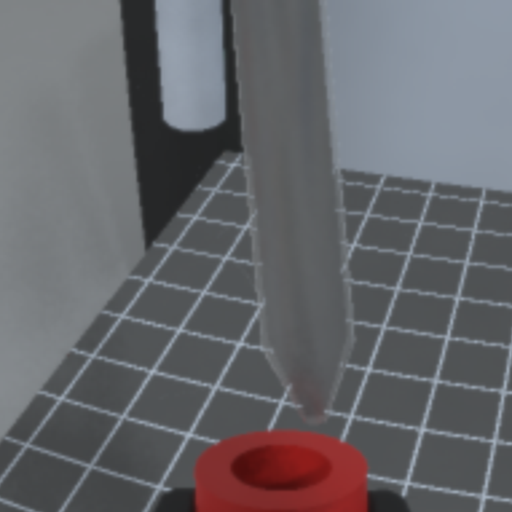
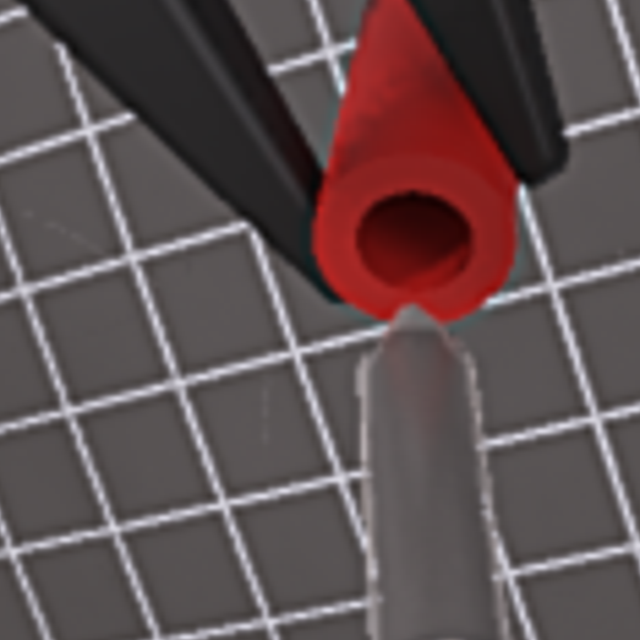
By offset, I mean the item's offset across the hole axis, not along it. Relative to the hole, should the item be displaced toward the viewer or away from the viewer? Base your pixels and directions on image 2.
Toward the viewer
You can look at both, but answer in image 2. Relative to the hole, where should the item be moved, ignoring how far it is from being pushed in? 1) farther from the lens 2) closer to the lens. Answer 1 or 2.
2
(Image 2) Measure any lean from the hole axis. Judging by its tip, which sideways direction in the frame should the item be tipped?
Right
